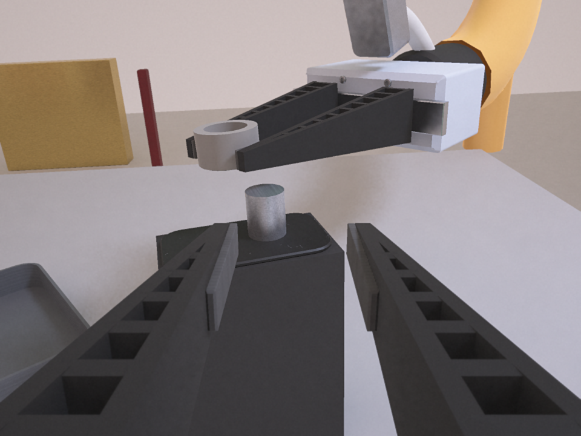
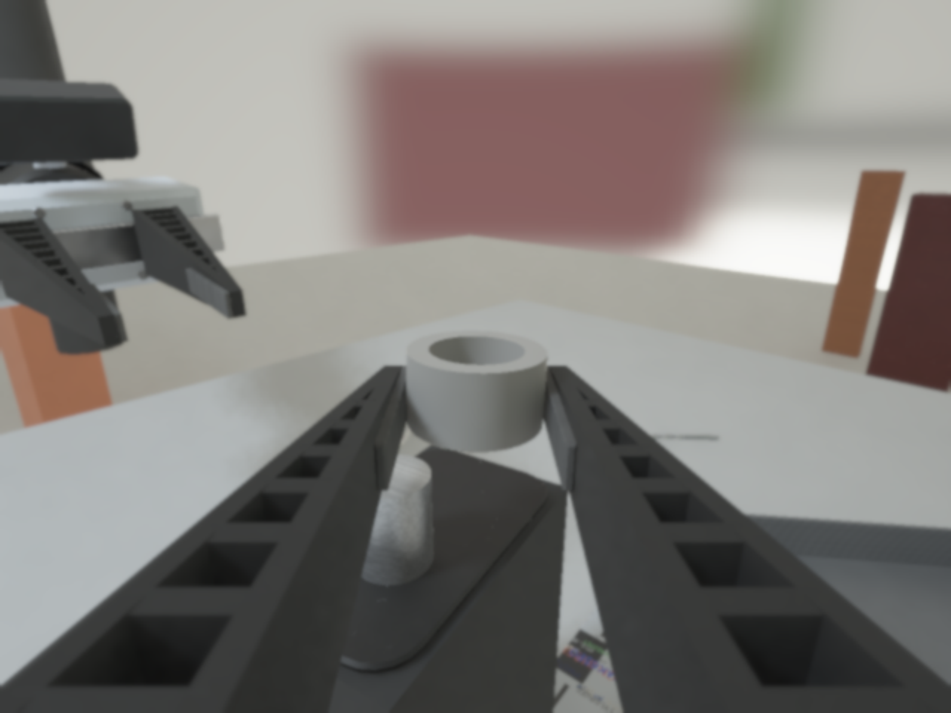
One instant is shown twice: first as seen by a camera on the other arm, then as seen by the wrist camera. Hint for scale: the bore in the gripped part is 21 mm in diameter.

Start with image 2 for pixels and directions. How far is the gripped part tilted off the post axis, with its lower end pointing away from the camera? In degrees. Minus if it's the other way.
-1

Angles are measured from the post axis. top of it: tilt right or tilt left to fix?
left

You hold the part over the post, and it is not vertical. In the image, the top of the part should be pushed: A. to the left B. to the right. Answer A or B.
A

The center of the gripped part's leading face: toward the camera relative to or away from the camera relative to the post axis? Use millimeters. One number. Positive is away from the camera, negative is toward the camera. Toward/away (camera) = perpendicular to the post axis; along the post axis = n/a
1.8

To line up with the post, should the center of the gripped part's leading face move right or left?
Left

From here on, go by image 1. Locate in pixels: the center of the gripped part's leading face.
[230, 161]

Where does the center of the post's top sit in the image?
[264, 190]

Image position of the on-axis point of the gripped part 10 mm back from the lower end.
[227, 141]

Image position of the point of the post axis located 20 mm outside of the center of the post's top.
[261, 149]

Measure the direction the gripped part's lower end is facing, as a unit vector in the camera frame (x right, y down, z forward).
[0.08, 0.92, 0.39]

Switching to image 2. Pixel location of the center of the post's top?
[389, 475]

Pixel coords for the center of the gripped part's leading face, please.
[474, 421]

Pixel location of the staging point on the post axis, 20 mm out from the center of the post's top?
[384, 394]

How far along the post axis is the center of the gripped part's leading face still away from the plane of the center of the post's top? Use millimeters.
11.9 mm

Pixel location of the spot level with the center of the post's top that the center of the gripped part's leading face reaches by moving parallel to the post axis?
[474, 467]

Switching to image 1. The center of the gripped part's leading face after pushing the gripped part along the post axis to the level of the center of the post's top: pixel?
[232, 184]
